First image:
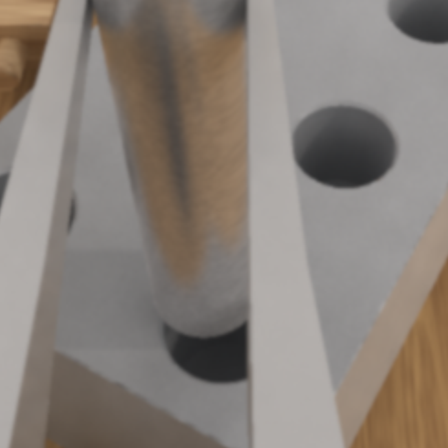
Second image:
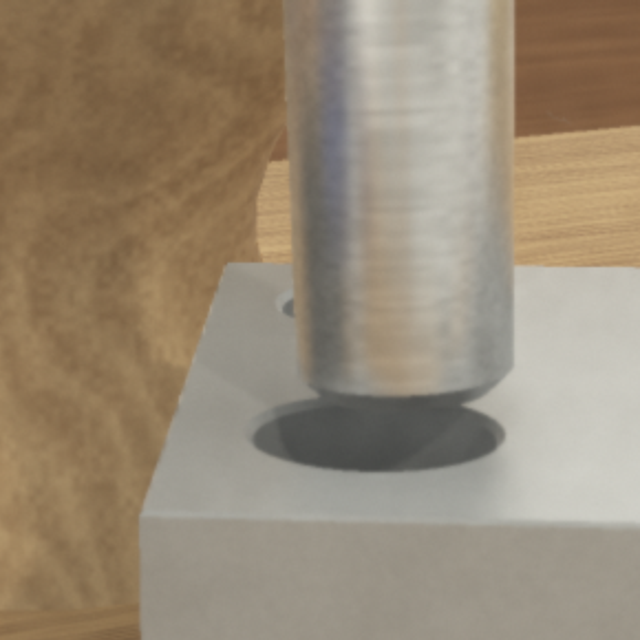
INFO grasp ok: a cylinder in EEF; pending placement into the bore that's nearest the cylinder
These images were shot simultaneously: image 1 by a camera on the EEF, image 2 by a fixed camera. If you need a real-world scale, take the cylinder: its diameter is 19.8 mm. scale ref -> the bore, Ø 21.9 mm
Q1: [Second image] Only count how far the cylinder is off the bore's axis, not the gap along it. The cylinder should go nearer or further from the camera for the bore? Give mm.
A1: Nearer, 4.9 mm.

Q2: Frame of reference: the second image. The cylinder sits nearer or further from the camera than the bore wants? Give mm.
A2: Further, 4.9 mm.

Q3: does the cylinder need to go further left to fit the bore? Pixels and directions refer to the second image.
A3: yes

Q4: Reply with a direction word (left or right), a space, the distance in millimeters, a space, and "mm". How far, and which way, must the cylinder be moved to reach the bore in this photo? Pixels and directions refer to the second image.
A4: left 2.7 mm

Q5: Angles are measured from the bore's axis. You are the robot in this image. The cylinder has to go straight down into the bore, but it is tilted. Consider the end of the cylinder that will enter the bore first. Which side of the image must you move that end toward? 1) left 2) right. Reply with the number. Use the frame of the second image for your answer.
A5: 1

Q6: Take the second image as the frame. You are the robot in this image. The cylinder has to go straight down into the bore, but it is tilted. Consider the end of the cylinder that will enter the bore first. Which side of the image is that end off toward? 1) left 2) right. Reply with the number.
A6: 2

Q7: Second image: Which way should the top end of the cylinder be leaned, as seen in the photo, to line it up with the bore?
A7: Right
